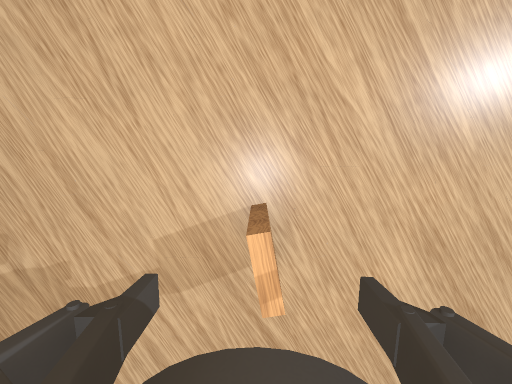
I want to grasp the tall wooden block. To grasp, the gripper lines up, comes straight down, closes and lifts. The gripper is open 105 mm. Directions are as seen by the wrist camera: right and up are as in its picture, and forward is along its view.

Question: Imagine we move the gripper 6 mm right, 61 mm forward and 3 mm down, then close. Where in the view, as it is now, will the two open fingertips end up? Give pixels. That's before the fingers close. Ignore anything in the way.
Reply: [198, 261] and [333, 263]

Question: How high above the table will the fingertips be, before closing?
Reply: 74 mm

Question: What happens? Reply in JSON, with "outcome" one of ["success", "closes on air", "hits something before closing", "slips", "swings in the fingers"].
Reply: {"outcome": "success"}
